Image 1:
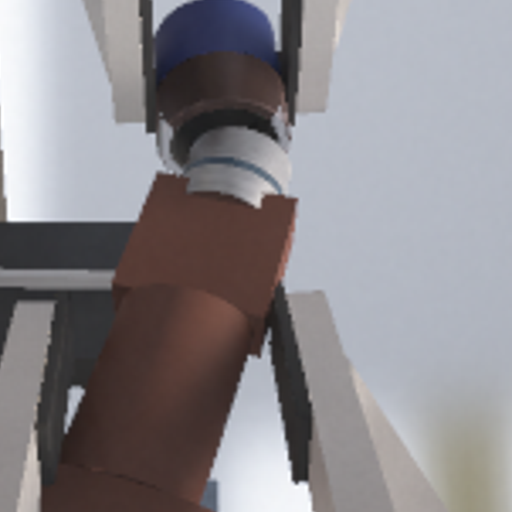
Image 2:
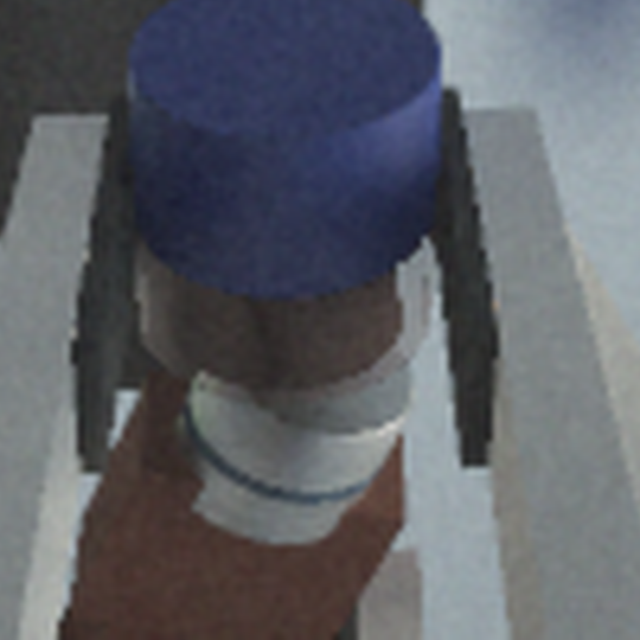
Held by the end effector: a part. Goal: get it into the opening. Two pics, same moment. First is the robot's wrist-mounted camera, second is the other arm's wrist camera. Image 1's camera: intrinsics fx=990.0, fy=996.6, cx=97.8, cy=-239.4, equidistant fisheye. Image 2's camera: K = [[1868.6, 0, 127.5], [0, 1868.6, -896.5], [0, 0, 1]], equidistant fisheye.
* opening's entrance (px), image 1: (224, 145)
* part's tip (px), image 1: (242, 159)
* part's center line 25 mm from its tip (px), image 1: (196, 296)
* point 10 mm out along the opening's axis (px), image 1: (228, 196)
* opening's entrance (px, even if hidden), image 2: (285, 315)
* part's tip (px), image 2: (317, 364)
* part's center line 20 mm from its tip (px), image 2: (232, 527)
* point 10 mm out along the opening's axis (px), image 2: (284, 409)
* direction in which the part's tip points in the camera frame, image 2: [0.28, -0.95, -0.11]
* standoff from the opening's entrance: 4.1 mm
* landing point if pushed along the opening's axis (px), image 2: (318, 325)
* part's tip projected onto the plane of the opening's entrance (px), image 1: (239, 139)
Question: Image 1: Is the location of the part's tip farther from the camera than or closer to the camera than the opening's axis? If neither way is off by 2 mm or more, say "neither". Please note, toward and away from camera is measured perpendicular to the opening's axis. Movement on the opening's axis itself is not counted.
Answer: neither
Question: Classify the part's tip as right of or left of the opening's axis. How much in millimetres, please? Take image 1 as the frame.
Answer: 2.5 mm right
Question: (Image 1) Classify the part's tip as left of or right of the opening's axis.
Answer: right
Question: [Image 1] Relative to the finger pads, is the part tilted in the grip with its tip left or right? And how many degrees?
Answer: 18.3° right
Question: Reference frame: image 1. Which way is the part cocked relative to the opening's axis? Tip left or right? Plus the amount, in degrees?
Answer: 18.3° right
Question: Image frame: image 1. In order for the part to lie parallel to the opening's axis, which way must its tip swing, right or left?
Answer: left
